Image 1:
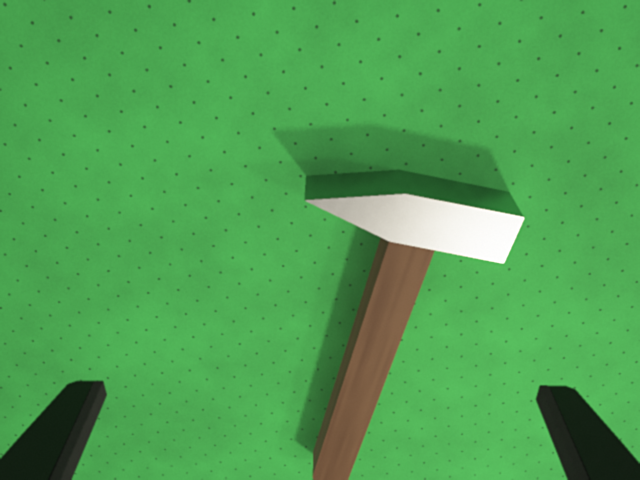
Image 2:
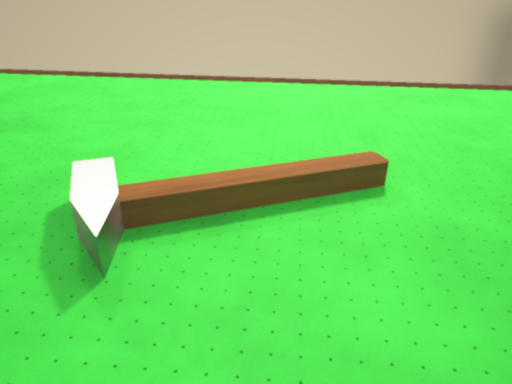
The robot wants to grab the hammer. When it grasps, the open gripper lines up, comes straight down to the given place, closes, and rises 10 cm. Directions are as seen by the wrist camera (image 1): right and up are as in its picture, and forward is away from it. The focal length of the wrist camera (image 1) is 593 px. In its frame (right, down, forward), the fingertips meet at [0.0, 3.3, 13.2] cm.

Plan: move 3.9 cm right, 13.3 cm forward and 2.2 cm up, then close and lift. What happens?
It's held firmly, and lifts cleanly.

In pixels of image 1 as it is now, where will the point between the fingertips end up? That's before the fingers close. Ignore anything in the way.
[406, 263]

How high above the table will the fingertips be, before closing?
0.5 cm

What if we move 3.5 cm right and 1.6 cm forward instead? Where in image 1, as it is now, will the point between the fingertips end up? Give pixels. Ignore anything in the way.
[462, 372]

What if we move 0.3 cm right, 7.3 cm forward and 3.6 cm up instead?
[330, 232]

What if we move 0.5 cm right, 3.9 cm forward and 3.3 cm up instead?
[337, 240]
